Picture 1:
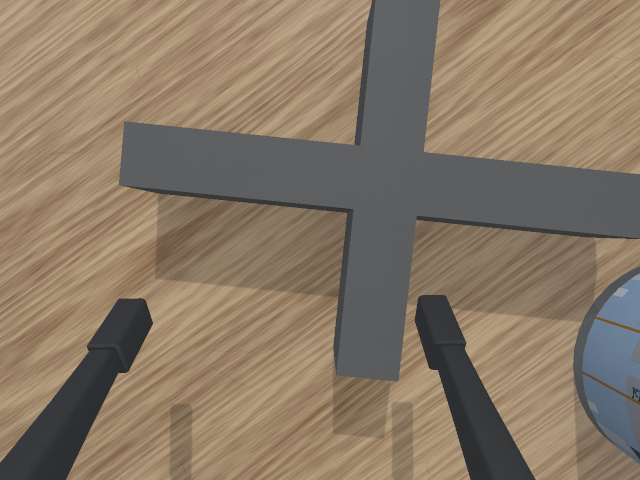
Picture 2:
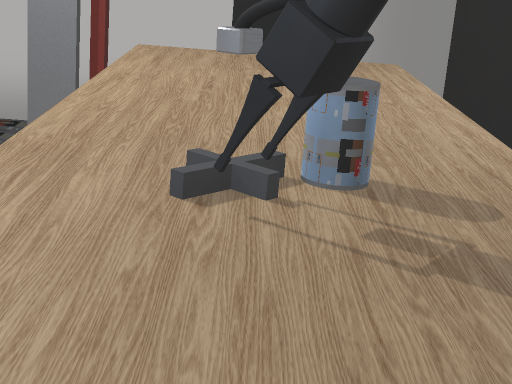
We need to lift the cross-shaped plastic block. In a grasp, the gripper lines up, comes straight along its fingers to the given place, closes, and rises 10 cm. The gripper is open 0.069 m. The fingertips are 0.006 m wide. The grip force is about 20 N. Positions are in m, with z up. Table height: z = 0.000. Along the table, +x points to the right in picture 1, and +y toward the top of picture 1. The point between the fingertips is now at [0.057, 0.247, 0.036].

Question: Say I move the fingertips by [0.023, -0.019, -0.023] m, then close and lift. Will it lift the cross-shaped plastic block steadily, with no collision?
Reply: Yes

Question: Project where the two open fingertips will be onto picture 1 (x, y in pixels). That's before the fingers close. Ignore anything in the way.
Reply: [255, 355] and [471, 352]

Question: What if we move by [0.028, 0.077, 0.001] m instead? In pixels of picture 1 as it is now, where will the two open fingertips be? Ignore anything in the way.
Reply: [254, 8] and [529, 5]
